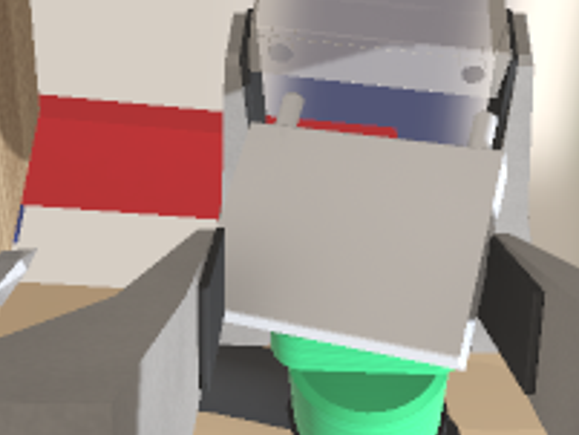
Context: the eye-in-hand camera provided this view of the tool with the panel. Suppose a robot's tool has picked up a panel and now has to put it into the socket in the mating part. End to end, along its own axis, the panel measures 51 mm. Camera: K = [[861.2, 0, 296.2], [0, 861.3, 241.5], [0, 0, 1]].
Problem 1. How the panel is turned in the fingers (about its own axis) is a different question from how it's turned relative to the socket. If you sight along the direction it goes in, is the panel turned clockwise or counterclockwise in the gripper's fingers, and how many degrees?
Counterclockwise, 18 degrees
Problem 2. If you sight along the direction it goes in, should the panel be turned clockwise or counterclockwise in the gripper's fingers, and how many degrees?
Clockwise, 18 degrees
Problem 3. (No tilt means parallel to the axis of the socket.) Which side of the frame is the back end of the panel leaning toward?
Left
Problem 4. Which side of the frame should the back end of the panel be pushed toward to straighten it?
Right
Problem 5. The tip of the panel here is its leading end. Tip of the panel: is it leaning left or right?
Right.
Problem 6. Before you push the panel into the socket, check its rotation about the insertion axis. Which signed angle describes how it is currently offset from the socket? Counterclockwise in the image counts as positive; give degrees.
+18°
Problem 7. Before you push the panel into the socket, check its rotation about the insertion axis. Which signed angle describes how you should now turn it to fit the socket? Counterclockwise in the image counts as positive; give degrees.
-18°
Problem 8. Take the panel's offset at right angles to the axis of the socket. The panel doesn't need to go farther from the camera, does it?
No, it doesn't.
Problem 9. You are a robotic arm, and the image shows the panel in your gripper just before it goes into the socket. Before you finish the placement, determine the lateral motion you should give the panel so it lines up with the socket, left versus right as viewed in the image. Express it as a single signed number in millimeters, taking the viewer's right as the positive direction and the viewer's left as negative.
-2.2 mm
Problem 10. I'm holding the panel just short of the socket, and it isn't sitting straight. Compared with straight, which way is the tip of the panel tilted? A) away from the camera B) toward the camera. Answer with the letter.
B
